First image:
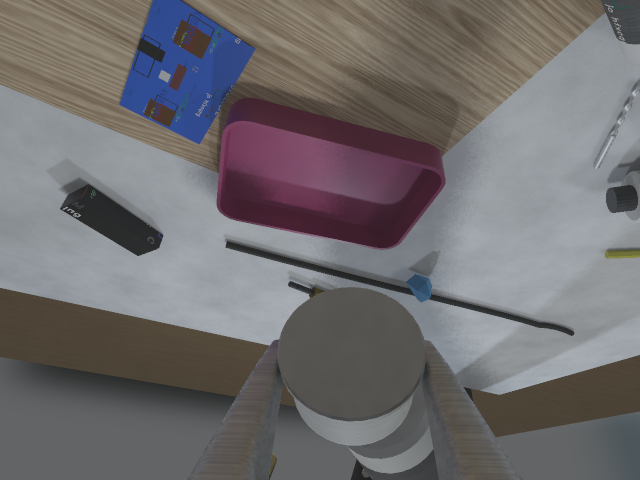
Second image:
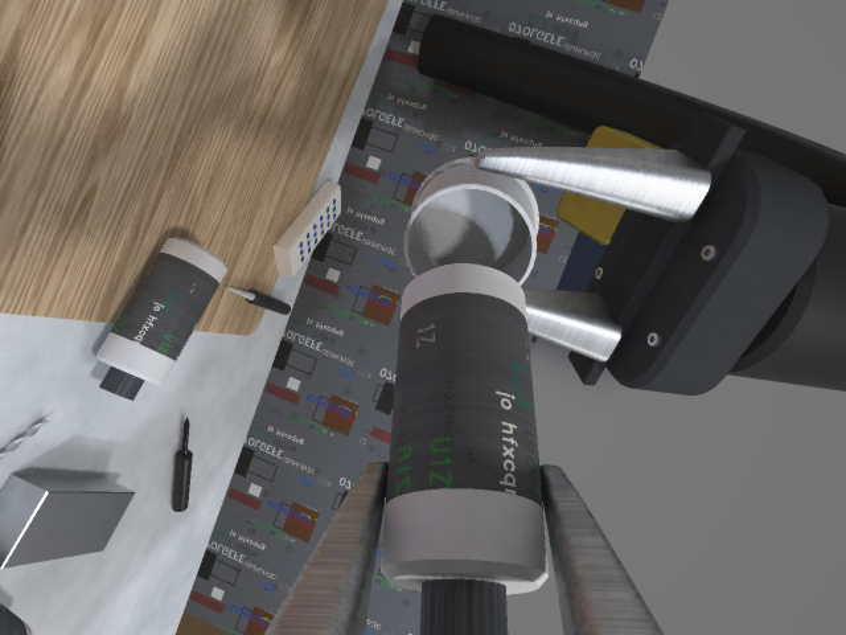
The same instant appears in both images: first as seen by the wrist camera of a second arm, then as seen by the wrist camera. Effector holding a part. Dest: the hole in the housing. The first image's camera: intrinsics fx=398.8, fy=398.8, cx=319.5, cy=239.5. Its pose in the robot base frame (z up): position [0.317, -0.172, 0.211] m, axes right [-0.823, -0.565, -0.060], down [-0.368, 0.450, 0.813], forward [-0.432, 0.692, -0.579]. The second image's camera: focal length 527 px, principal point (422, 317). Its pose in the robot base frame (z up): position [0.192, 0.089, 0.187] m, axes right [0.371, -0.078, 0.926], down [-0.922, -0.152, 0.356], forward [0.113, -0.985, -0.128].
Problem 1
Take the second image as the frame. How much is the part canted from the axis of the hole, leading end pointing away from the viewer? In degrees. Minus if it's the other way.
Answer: -23
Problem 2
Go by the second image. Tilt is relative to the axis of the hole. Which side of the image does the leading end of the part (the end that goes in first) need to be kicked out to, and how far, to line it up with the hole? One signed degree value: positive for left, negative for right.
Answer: -8°
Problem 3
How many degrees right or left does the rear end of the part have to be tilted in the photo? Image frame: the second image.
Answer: 8° left.
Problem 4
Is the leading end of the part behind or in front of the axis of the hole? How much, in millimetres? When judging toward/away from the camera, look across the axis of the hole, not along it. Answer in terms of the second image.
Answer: 10.0 mm behind
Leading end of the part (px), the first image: (381, 403)
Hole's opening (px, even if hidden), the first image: (352, 381)
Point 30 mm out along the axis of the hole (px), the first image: (353, 416)
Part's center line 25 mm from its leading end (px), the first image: (405, 442)
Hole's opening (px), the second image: (468, 249)
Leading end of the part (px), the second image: (462, 298)
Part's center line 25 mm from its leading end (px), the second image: (463, 374)
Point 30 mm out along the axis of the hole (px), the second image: (459, 298)
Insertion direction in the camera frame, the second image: [0.15, -0.52, 0.84]
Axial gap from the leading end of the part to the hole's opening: 11.9 mm
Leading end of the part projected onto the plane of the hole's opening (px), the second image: (466, 279)
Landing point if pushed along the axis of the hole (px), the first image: (382, 388)
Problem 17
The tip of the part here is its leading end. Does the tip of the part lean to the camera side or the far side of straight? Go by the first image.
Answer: It leans to the far side, by 11°.
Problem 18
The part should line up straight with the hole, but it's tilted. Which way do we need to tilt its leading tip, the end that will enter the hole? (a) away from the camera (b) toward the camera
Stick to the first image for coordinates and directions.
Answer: b
